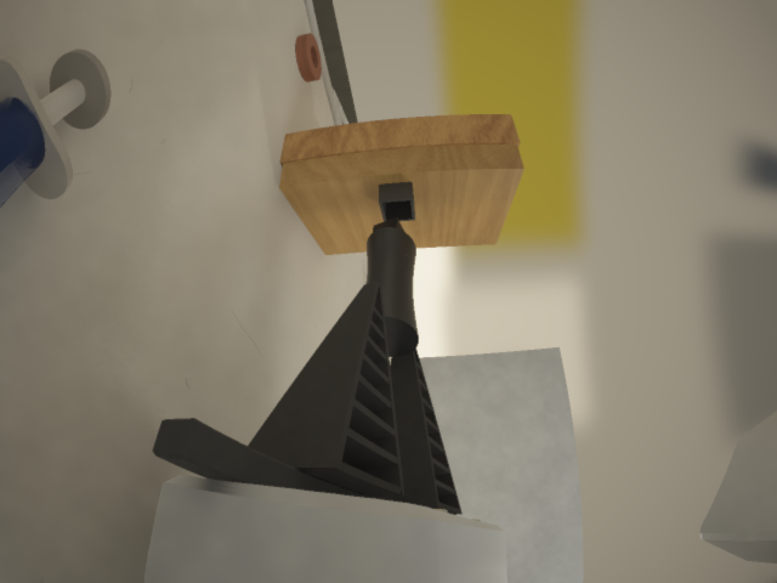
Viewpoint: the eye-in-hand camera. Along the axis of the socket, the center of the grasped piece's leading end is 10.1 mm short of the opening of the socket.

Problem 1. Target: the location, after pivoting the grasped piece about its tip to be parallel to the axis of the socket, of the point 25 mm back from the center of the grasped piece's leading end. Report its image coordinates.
(394, 283)
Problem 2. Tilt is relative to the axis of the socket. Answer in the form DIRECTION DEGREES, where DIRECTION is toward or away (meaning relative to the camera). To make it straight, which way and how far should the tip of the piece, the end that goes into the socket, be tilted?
toward 25
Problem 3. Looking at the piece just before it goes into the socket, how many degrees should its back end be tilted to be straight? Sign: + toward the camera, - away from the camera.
-25°
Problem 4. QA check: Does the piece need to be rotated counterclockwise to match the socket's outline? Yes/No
No
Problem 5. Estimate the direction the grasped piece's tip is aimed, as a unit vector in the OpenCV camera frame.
[0.04, -0.73, 0.68]
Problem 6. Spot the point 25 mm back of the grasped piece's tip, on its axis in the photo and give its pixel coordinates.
(390, 269)
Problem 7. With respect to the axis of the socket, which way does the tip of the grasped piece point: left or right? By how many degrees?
2 degrees right
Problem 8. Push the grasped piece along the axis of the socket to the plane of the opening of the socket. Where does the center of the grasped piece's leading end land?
(391, 214)
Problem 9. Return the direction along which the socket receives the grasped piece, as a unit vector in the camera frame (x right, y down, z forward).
[-0.02, -0.95, 0.31]
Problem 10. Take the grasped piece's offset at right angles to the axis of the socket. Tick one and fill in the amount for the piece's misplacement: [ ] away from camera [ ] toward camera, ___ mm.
Away from camera, 3.0 mm
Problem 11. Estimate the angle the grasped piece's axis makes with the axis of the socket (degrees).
25
